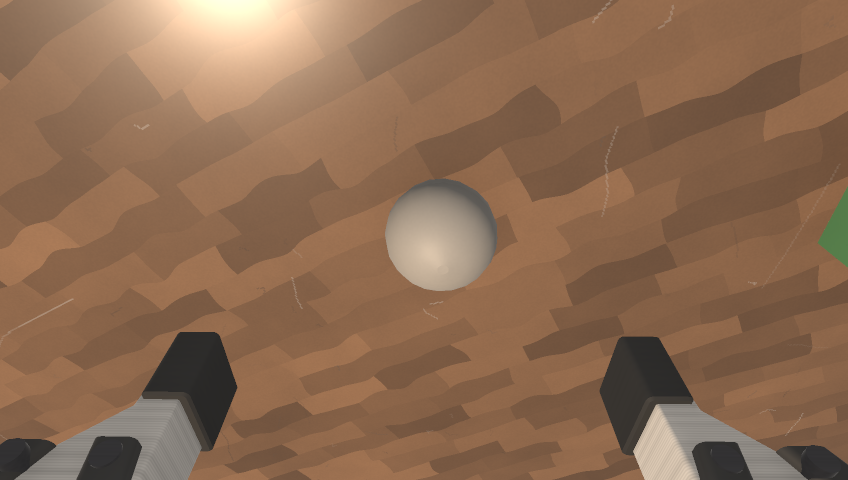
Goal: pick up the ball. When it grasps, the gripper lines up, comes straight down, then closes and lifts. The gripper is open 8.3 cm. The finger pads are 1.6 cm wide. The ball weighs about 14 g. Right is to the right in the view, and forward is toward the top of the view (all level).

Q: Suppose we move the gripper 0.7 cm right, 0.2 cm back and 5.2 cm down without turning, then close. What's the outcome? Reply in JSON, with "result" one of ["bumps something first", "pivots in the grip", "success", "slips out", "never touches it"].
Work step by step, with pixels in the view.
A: Open fingertips: [311, 234] and [573, 237]
Their height above the table: 1.8 cm
Way in: clear.
The fingers overlap it by 1.7 cm from their tips.
Width at the pads: 3.4 cm
Once gripped, the pads press on it about 10° from head-on.
Weight: about 14 g
Center of mass: [441, 235], 0.0 cm horizontally from the middle of where it's gripped
The pads can hold that.
Answer: {"result": "success"}

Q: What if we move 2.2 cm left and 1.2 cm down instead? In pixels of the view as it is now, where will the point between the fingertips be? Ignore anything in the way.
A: [327, 322]

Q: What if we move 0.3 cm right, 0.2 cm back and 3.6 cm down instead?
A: [429, 269]

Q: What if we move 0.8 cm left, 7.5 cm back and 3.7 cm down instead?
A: [401, 417]
